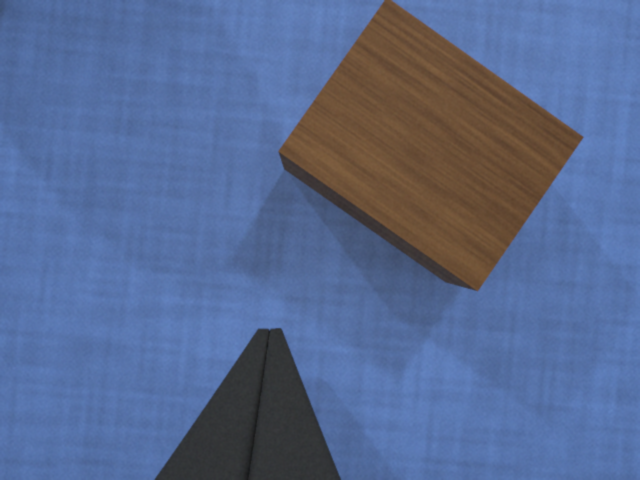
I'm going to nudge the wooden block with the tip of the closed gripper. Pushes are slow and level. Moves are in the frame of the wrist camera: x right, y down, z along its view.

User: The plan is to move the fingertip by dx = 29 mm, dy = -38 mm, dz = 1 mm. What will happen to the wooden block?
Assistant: It slides along with almost no turn.

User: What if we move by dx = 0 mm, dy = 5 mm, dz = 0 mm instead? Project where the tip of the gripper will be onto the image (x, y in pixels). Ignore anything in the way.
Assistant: (270, 365)

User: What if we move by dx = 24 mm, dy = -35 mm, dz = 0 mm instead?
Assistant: (364, 209)

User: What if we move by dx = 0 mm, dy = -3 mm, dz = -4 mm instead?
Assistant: (268, 336)
